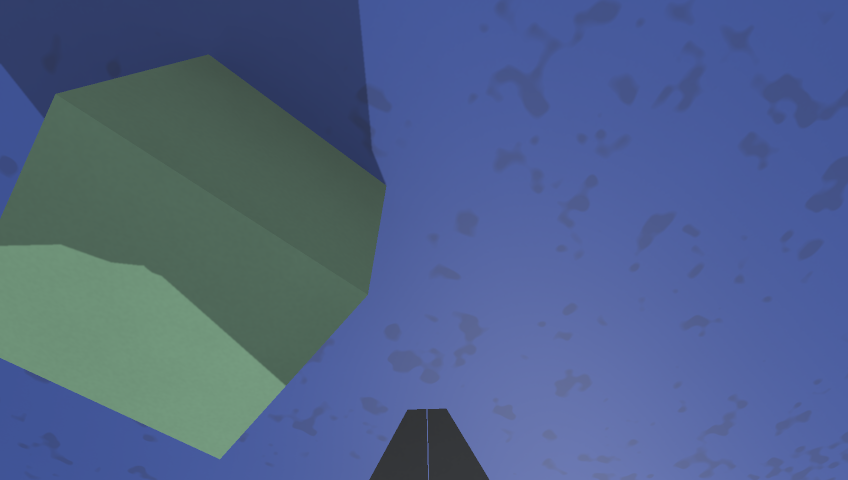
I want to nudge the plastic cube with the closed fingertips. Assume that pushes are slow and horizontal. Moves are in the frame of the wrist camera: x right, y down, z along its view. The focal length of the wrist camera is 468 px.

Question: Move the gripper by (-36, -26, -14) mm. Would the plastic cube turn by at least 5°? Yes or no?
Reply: No

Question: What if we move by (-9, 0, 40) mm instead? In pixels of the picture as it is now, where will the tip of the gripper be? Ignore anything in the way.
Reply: (395, 366)

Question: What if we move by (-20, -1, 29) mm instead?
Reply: (353, 374)

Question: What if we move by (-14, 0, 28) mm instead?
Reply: (374, 379)

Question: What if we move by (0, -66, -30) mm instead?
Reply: (428, 39)

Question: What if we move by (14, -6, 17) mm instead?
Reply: (484, 367)

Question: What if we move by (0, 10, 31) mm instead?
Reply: (426, 412)
